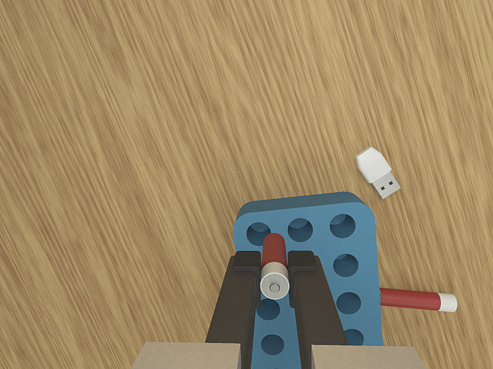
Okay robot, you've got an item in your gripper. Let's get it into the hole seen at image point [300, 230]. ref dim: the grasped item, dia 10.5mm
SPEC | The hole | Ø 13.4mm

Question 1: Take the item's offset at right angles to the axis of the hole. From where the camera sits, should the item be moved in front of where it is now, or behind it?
behind

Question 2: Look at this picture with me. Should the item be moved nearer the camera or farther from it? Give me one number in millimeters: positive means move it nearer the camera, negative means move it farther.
-2.2 mm

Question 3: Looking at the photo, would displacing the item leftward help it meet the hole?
No

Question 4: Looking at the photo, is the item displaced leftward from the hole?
Yes
